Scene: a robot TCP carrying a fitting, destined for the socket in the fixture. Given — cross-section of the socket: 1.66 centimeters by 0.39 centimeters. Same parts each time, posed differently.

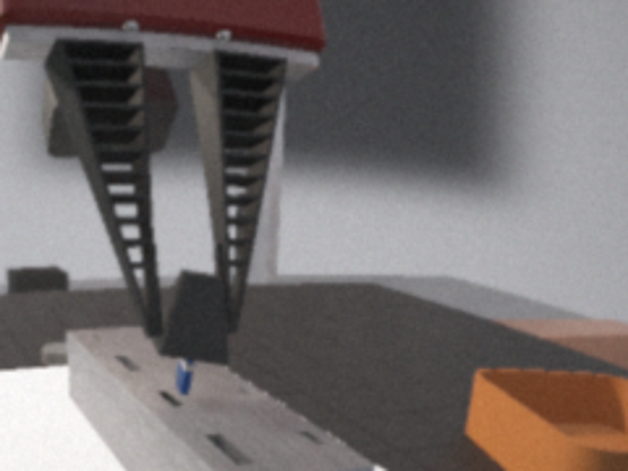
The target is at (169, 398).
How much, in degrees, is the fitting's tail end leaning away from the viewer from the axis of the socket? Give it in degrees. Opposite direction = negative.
3

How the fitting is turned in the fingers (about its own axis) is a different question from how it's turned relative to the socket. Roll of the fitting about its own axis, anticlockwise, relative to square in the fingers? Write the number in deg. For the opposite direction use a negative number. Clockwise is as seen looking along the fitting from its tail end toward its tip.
-15

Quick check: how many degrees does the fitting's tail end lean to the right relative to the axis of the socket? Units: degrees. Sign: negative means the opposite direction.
8

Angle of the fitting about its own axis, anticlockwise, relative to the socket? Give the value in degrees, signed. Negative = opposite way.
-15

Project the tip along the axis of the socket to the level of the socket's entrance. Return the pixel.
(181, 400)

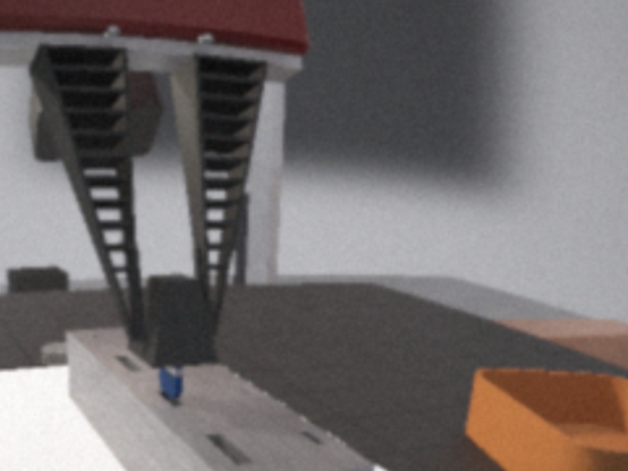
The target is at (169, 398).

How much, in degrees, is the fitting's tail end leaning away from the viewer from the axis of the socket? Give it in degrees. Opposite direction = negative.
0

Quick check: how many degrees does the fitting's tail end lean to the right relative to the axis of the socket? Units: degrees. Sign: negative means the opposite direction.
0

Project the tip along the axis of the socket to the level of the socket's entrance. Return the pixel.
(169, 398)

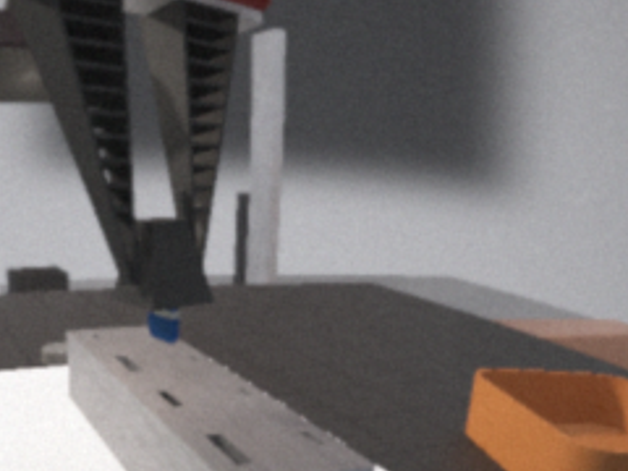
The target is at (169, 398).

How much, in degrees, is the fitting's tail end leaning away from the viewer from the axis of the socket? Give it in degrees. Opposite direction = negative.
-1

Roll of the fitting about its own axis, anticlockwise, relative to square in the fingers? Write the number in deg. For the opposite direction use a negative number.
-9

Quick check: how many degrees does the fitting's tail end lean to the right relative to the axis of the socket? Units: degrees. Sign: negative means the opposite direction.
-3

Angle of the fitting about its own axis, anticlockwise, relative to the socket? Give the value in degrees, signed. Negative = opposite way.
11

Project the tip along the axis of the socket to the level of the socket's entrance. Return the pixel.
(161, 399)

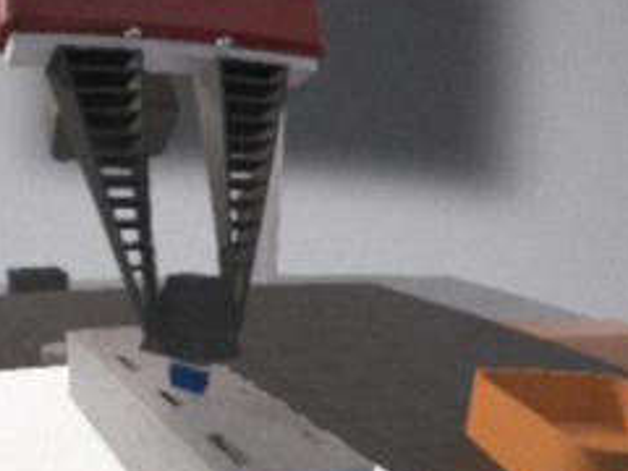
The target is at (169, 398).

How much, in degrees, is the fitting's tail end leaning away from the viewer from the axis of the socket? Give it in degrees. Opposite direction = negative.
0

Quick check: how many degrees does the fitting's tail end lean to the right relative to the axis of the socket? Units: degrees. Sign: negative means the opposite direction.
2

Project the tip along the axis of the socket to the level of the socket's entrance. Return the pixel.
(187, 395)

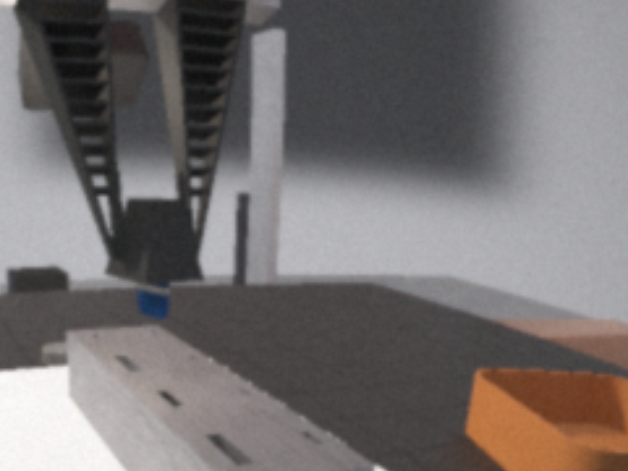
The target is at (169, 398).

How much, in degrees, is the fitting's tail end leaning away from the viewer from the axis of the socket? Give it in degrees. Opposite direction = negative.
0

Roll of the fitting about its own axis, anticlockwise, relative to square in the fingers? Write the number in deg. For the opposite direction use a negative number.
13

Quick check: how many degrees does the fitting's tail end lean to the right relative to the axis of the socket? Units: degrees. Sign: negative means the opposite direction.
0

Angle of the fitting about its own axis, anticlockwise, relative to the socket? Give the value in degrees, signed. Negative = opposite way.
13

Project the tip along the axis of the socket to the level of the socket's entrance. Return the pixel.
(150, 391)

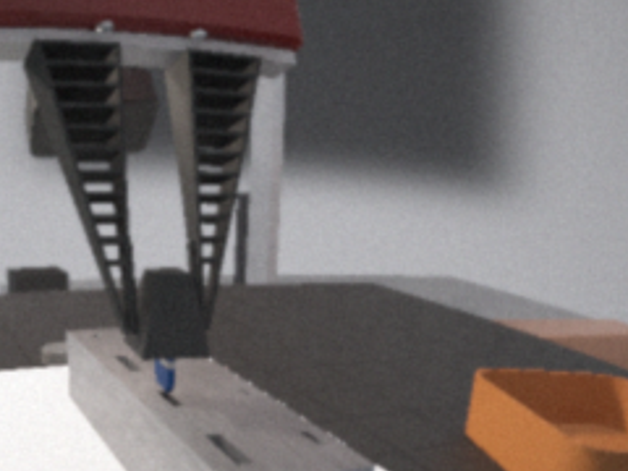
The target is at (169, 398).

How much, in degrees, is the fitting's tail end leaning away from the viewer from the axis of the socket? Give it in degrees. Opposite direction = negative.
0

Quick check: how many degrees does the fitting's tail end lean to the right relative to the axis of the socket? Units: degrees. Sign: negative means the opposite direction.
0

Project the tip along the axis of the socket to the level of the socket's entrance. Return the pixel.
(163, 397)

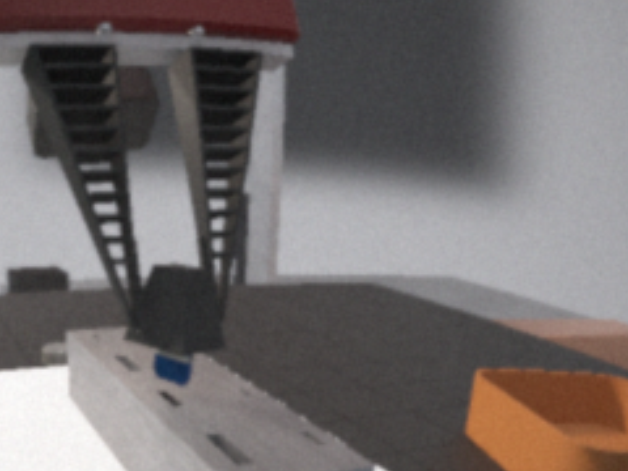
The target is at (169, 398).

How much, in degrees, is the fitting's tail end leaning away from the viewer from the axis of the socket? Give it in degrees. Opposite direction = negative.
1

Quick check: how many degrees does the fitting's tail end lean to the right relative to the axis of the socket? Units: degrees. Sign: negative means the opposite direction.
3

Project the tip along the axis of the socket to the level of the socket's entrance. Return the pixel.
(170, 394)

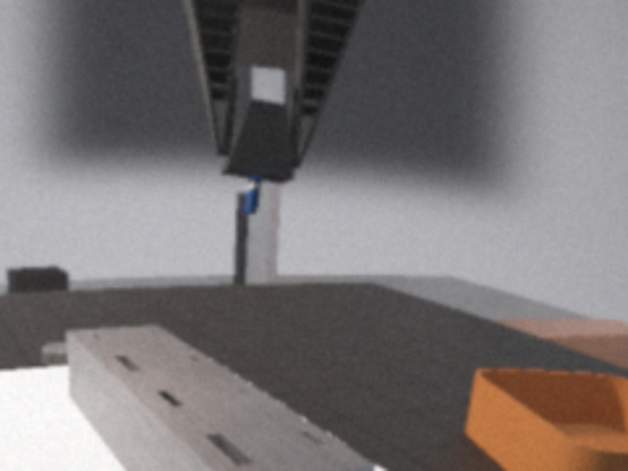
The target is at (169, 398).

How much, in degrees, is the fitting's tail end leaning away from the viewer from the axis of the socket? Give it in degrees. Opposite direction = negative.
5

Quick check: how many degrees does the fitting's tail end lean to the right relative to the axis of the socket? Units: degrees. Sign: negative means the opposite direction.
6

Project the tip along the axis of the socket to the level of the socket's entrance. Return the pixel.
(241, 383)
